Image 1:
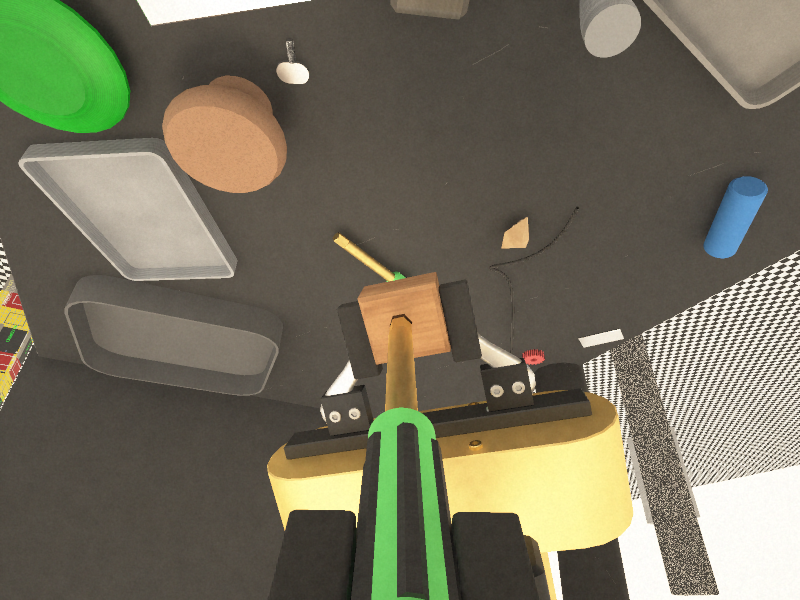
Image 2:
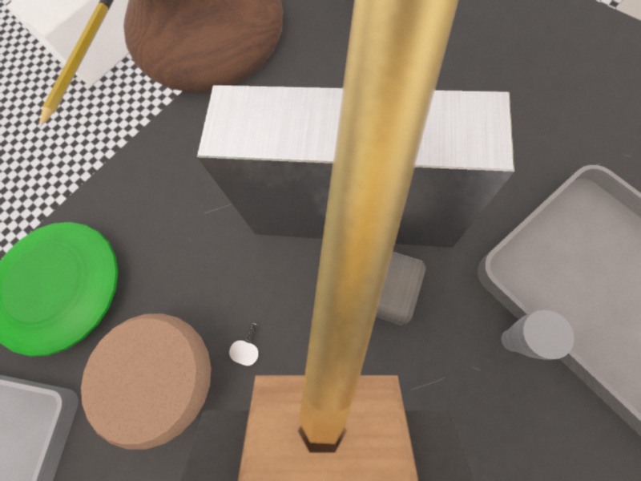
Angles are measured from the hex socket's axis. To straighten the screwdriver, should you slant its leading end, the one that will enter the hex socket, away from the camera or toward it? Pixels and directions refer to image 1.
toward

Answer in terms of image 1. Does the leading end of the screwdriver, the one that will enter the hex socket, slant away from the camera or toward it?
away

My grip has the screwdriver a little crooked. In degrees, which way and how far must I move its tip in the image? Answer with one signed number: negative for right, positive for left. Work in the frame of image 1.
-5.5°

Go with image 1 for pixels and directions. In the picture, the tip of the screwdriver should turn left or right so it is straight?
right

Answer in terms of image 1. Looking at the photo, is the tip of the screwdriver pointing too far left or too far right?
It's pointing too far left.
